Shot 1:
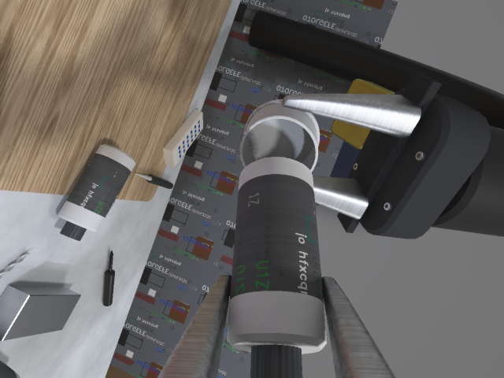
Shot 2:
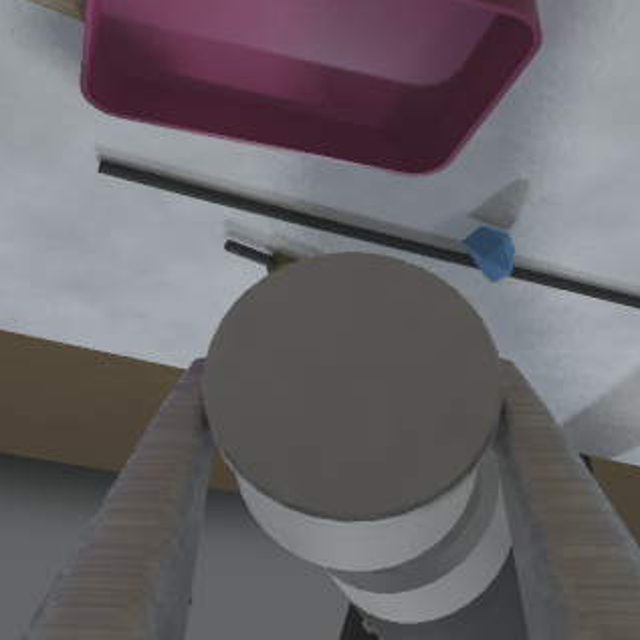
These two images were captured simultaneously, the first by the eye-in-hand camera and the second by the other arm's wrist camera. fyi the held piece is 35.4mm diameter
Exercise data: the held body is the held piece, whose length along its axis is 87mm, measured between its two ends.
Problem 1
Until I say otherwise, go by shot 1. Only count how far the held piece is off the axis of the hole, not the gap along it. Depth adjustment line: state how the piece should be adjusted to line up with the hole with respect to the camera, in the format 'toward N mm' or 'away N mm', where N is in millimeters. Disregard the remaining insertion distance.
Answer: toward 6.9 mm
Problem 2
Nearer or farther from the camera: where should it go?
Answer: nearer
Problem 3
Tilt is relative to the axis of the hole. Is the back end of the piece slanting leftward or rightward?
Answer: It slants rightward.
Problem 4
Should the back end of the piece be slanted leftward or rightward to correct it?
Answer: It should be slanted leftward.
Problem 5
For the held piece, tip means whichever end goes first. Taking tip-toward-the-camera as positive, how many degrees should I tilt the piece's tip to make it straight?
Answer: -23 degrees
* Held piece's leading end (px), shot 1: (275, 177)
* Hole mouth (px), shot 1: (278, 154)
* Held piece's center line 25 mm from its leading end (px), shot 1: (275, 222)
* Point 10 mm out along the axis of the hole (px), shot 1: (276, 163)
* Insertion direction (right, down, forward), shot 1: [0.15, -0.52, 0.84]
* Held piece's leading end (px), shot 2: (394, 484)
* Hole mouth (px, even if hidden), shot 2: (353, 442)
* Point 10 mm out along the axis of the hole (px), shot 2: (355, 468)
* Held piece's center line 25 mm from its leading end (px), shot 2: (443, 561)
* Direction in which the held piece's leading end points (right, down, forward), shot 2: [-0.43, -0.77, -0.47]
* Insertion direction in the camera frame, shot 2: [-0.08, -0.70, -0.71]
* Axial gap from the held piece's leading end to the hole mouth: 11.9 mm
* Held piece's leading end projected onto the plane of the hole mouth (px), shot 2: (395, 453)
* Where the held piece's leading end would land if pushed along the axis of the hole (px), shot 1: (277, 166)
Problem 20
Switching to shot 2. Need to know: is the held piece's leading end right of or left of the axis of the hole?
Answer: Right
